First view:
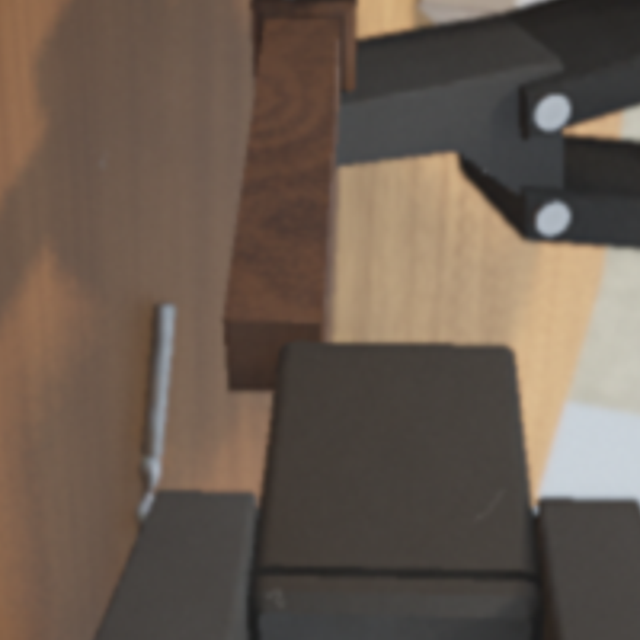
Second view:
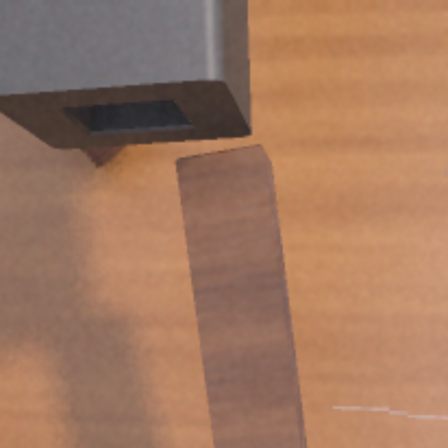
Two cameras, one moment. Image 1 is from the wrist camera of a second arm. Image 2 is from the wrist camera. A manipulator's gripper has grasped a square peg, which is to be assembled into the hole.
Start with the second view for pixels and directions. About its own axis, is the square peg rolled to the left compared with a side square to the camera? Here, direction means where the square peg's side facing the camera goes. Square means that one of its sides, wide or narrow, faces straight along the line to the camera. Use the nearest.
yes

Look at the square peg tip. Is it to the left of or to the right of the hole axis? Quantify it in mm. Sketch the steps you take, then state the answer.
Tip at [224, 159], hole at [129, 118]
Gap along the axis ≈ 1.9 mm
Pushed straight in, it lands at [224, 140]
Its miss has a component of 94.0 px to the right
Scale that way ≈ 10.17 px/mm
Offset = 94.0 / 10.17 = 9.2 mm
Answer: 9.2 mm right

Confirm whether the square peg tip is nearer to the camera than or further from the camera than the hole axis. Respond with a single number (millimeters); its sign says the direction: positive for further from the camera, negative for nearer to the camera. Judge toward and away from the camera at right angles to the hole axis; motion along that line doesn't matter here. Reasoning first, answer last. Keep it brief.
The second view: tip at [224, 159], hole at [129, 118]
The first view: tip at [274, 357], hole at [396, 437]
Let g be the gap along the axis, d the offset away from the second view's camera, and s the offset to the right in the second view
s ≈ 9.2 mm
In the second view it looks 4.0 mm out along the axis: 0.97 g + 0.24 d - 0.01 s = 4.0
In the first view it looks -11.0 mm across the axis (right is positive): -0.98 d - 0.18 s = -11.0
Solving: g = 1.9 mm, d = 9.5 mm
Answer: 9.5

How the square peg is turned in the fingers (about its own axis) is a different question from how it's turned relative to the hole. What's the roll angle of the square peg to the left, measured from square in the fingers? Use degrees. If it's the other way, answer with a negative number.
4

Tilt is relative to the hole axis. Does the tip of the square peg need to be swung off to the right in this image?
Yes.

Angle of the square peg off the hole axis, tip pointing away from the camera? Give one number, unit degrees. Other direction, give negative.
0

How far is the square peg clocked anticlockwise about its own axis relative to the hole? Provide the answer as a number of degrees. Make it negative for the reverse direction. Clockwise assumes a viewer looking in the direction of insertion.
1

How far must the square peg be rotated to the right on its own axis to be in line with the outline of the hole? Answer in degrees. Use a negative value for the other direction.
1

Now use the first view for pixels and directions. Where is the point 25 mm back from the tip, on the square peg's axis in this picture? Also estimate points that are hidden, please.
[289, 199]

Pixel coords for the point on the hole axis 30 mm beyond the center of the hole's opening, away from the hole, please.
[397, 263]

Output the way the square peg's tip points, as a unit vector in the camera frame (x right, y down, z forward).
[-0.04, 0.61, -0.79]

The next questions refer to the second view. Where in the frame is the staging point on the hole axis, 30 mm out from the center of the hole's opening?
[144, 440]

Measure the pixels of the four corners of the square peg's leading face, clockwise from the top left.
[174, 158], [261, 143], [271, 160], [191, 173]

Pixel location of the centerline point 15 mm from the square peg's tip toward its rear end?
[243, 305]

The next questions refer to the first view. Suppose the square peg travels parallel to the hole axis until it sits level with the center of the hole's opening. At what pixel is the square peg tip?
[272, 370]

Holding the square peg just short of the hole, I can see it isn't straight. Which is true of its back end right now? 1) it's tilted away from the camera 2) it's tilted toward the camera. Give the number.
2
